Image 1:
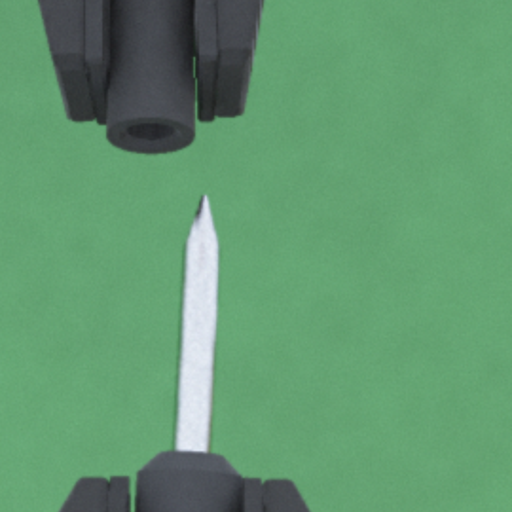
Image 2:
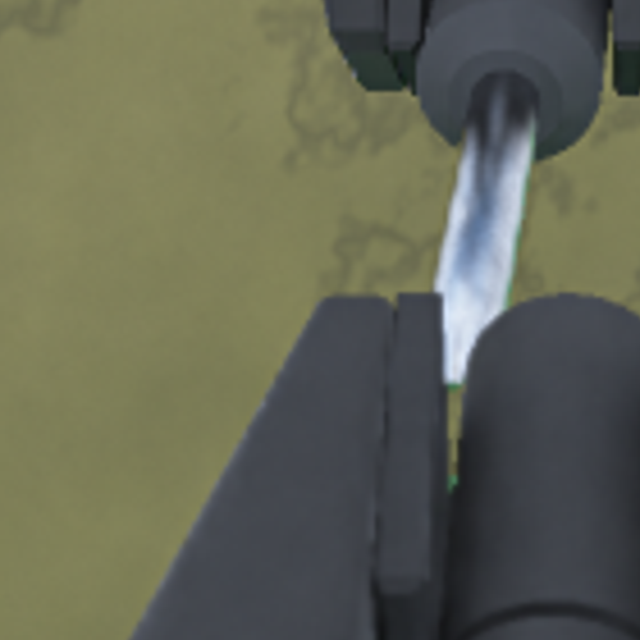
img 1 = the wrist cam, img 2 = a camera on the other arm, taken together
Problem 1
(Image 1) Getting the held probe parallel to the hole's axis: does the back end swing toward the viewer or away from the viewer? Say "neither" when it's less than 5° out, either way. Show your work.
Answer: If it were straight, the held probe would be seen about 68° from end-on
It's seen about 68° from end-on
Its back end leans 68 - 68 = 0°
Answer: neither
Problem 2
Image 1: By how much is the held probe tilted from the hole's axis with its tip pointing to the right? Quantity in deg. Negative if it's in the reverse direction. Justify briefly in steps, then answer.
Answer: Tip at (204, 196)
20 mm back along its center line: (194, 386)
If it were straight, that would be at (203, 386)
The difference has a component of 9.1 px to the left
At about 10.2 px/mm, that's 9.1 / 10.2 = 0.9 mm
Its back end leans asin(0.9 / 20) = 3° that way, so its tip points to the right
Answer: +3
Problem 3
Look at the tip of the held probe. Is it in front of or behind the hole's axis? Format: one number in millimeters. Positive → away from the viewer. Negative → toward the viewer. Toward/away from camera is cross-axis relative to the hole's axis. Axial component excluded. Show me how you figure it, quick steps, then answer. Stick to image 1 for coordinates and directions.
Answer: Image 1: tip at (204, 196), hole at (150, 136)
Image 2: tip at (452, 386), hole at (569, 380)
Let g be the gap along the axis, d the offset away from image 1's camera, and s the offset to the right in image 1
s ≈ 5.5 mm
In image 1 it looks 6.1 mm out along the axis: 0.91 g + 0.42 d - 0.01 s = 6.1
In image 2 it looks -0.5 mm out along the axis: 0.57 g - 0.82 d - 0.04 s = -0.5
Solving: g = 5.0 mm, d = 3.8 mm
Answer: +3.8
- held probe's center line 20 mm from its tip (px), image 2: (493, 164)
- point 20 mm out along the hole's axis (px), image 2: (578, 148)
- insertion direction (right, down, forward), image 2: [-0.04, 0.57, -0.82]
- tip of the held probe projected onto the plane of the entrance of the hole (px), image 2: (445, 452)
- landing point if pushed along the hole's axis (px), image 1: (204, 152)
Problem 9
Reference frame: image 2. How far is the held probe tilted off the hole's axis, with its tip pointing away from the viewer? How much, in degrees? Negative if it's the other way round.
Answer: 0
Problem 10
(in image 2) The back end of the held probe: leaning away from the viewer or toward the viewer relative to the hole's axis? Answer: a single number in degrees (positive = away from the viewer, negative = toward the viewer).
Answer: 0
